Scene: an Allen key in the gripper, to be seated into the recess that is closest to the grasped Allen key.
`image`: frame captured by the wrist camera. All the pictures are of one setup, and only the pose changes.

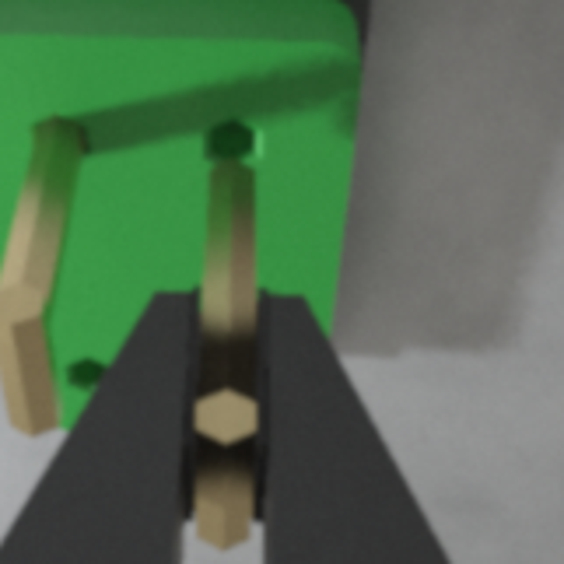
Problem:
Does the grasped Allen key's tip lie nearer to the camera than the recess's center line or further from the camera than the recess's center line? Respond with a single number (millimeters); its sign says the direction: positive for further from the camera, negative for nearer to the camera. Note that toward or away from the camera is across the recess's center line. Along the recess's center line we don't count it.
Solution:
0.0
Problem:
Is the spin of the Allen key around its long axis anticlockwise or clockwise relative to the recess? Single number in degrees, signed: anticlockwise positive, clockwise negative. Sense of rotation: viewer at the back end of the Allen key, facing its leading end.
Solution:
0
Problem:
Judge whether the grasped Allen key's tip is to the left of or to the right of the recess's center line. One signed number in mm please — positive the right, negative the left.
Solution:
0.0
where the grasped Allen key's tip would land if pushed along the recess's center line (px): x=233, y=145
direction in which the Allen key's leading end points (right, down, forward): [0.02, -0.74, 0.67]

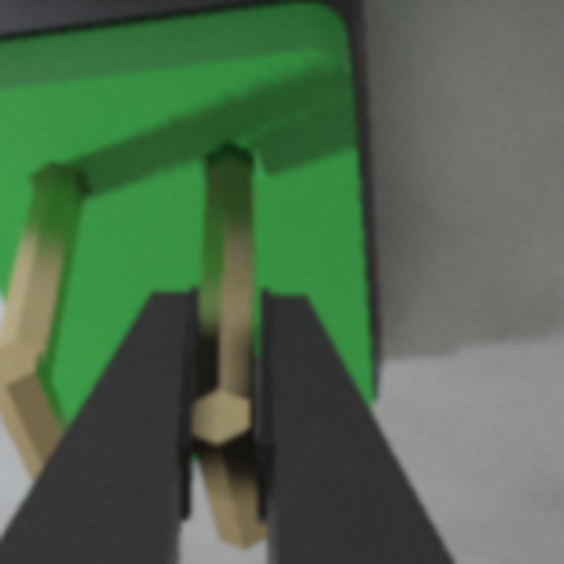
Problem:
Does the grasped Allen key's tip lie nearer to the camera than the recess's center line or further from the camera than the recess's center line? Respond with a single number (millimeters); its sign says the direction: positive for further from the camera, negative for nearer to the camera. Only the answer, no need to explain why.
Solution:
0.0
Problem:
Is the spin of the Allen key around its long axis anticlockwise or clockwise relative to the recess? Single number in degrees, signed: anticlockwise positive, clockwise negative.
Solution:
0
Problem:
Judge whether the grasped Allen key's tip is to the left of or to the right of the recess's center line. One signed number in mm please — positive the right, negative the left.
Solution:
-0.1
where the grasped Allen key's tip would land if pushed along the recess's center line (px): x=231, y=167
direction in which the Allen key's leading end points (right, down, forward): [0.02, -0.74, 0.67]

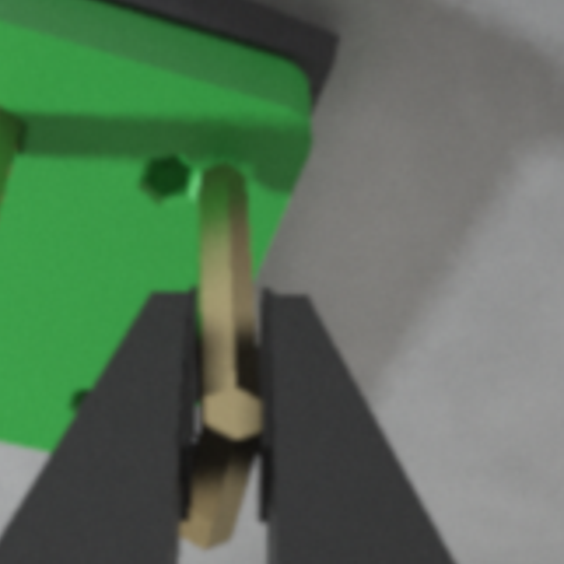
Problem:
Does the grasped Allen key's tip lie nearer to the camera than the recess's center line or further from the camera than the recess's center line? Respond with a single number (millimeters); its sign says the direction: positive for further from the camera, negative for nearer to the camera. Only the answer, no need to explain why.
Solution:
-2.9
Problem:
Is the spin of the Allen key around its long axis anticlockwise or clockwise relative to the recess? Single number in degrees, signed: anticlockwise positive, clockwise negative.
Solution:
8
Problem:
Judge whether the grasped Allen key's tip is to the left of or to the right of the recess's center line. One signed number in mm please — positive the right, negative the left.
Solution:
8.8
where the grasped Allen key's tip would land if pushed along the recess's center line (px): x=222, y=169
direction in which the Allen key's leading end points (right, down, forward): [-0.02, -0.72, 0.69]

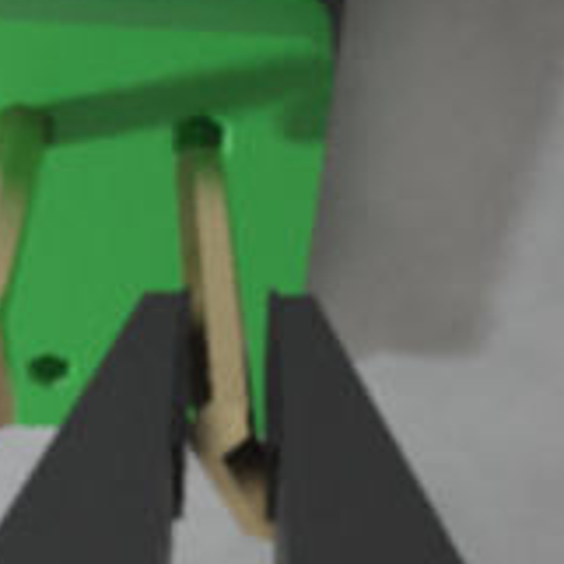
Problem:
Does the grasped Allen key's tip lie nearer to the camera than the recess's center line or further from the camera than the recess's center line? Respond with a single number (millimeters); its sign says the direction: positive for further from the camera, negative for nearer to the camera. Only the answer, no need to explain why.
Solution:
-0.2
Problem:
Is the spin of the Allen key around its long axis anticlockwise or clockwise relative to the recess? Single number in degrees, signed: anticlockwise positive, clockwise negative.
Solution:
21
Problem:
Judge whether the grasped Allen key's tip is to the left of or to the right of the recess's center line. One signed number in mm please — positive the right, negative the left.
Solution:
0.1
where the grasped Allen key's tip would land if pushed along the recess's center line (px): x=201, y=139
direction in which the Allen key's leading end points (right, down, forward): [-0.08, -0.79, 0.60]

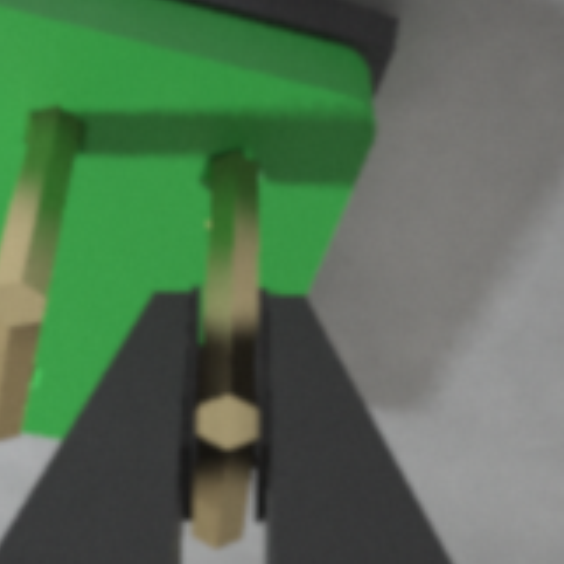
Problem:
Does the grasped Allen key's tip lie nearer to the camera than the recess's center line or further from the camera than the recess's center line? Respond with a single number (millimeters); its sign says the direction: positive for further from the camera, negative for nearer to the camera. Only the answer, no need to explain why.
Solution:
-2.7
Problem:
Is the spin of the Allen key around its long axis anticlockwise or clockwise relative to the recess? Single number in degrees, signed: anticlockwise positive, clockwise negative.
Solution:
11
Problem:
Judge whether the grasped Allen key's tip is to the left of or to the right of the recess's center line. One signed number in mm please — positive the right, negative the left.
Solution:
0.7
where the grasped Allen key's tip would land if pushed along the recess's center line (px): x=235, y=161
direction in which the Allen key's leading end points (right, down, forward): [0.03, -0.77, 0.64]

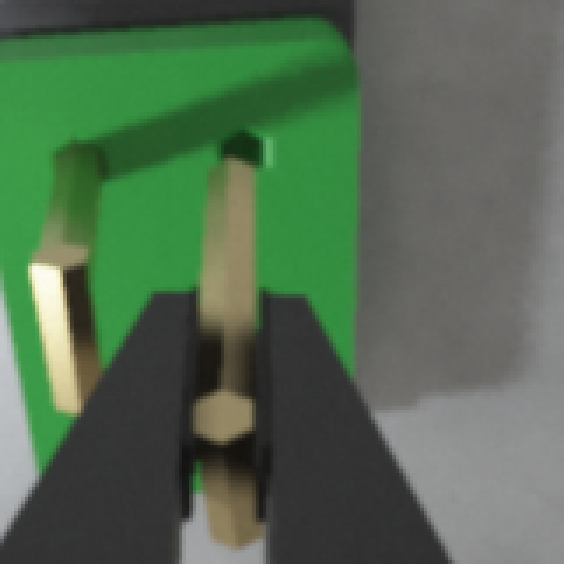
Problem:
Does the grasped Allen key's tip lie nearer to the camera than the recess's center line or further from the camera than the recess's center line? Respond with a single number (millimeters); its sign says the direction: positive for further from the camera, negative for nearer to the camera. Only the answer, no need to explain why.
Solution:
-3.0
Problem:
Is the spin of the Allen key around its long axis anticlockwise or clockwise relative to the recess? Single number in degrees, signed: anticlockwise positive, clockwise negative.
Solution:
2
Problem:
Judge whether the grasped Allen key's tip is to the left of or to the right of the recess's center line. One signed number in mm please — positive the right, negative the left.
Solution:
-2.9
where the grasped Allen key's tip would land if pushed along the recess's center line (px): x=224, y=143
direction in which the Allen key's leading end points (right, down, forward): [0.02, -0.74, 0.67]

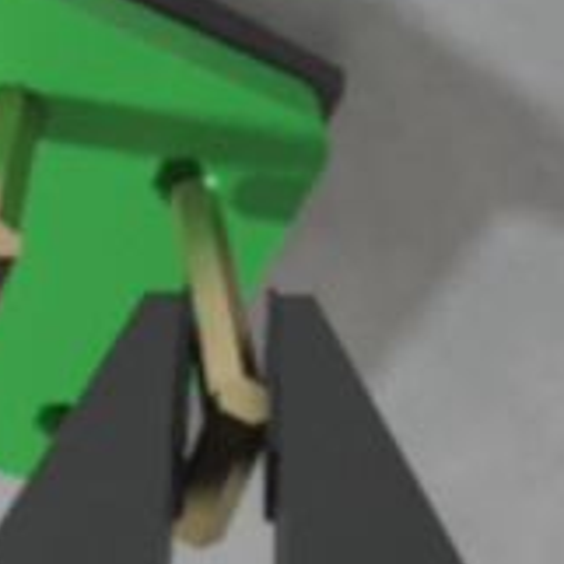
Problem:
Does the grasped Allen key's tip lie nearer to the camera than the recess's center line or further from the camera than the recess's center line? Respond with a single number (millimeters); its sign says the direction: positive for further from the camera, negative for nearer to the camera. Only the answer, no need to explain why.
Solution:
0.9
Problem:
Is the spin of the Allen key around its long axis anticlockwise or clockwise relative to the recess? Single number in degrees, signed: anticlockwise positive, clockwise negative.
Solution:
10
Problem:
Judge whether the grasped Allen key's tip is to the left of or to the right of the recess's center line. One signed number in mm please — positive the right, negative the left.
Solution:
1.6
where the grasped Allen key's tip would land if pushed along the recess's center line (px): x=192, y=186
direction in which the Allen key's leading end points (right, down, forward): [-0.12, -0.66, 0.74]

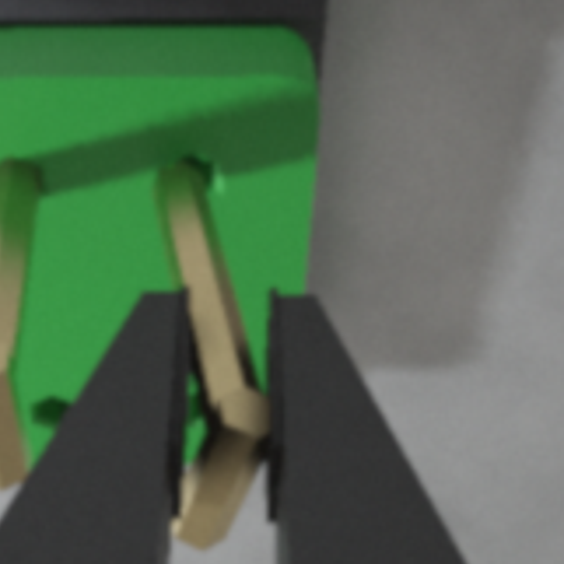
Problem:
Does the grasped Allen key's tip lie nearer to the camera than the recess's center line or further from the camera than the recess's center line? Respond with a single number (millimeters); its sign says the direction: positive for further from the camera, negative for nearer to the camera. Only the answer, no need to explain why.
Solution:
-2.1
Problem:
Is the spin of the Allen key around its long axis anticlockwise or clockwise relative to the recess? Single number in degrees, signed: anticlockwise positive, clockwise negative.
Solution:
-17
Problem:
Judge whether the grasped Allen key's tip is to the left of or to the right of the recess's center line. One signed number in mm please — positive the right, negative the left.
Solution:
-2.7
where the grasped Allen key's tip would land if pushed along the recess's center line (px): x=175, y=170
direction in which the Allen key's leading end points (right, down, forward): [-0.18, -0.72, 0.67]
